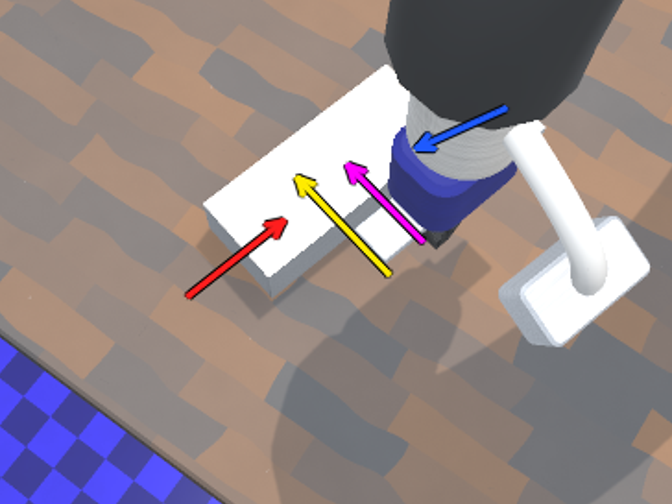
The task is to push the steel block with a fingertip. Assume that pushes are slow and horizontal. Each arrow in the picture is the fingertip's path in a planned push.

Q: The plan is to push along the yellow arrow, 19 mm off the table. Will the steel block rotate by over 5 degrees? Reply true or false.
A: true
